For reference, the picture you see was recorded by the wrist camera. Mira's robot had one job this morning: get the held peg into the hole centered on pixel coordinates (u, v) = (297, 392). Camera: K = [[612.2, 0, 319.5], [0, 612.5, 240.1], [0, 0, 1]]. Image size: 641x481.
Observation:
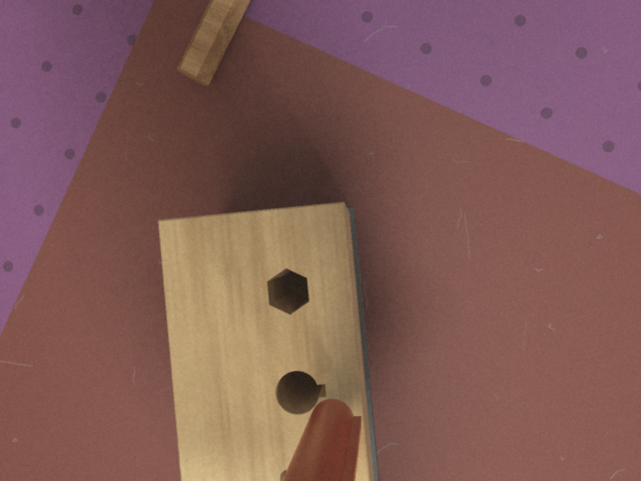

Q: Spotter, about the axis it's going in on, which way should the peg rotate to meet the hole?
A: Counterclockwise
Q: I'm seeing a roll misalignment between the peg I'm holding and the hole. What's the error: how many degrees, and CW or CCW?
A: 6° CW
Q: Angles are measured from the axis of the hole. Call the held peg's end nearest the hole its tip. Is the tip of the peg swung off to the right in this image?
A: Yes.
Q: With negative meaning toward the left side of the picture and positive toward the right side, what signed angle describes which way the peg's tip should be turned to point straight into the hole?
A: -2°
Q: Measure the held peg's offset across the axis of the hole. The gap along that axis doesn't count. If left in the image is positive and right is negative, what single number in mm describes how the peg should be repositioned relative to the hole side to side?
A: +11 mm
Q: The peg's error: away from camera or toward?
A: Away from the camera.
